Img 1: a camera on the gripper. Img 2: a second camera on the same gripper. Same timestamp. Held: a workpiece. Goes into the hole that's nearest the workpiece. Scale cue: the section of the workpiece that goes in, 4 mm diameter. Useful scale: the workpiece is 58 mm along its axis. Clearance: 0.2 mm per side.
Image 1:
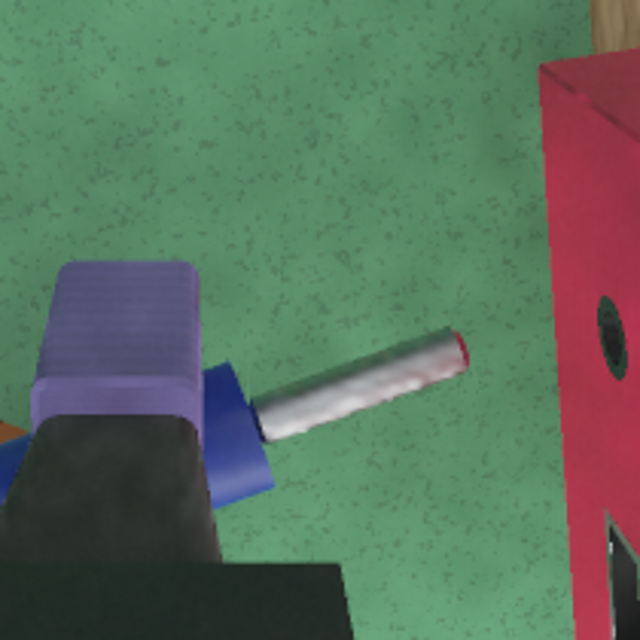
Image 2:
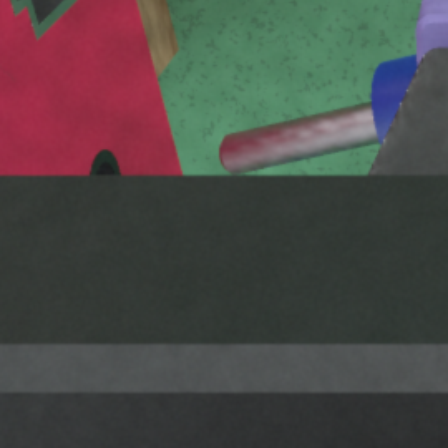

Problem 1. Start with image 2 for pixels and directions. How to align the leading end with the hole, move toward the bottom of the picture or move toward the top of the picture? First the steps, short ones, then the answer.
Leading end at (226, 155), hole at (105, 185)
Gap along the axis ≈ 11.1 mm
Pushed straight in, it lands at (117, 166)
Its miss has a component of 18.0 px toward the top of the picture
Scale that way ≈ 10.52 px/mm
Offset = 18.0 / 10.52 = 1.7 mm
Answer: Down
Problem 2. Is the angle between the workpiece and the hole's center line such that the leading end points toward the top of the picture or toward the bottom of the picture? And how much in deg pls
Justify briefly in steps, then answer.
Leading end at (226, 155)
10 mm back along its center line: (319, 134)
If it were straight, that would be at (326, 146)
The difference has a component of 11.8 px toward the top of the picture
At about 10.61 px/mm, that's 11.8 / 10.61 = 1.1 mm
Its back end leans asin(1.1 / 10) = 6° that way, so its leading end points toward the bottom of the picture
Answer: Down, 6°
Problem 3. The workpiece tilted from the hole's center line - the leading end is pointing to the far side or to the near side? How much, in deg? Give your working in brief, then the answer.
If it were straight, the workpiece would be seen about 69° from end-on
It's seen about 61° from end-on
Its back end leans 69 - 61 = 8° to the near side, so its leading end points to the far side
Answer: Far side, 8°
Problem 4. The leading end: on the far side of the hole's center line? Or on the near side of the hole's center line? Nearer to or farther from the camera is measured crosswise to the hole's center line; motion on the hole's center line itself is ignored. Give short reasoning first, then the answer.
Image 2: leading end at (226, 155), hole at (105, 185)
Image 1: leading end at (462, 347), hole at (612, 337)
Let g be the gap along the axis, d the offset away from image 2's camera, and s the offset downward in image 2
s ≈ -1.7 mm
In image 2 it looks 11.1 mm out along the axis: 0.9 g + 0.44 d = 11.1
In image 1 it looks -1.1 mm across the axis (down is positive): -0.81 d - 0.58 s = -1.1
Solving: g = 11.1 mm, d = 2.6 mm
Answer: Far side
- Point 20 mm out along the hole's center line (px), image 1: (360, 377)
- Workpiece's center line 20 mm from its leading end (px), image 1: (228, 432)
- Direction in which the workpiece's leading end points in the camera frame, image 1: [0.94, -0.34, 0.03]
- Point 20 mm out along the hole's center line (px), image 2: (307, 166)
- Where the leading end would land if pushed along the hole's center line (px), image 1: (599, 325)
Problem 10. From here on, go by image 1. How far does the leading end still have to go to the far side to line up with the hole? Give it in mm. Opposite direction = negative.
-2.9
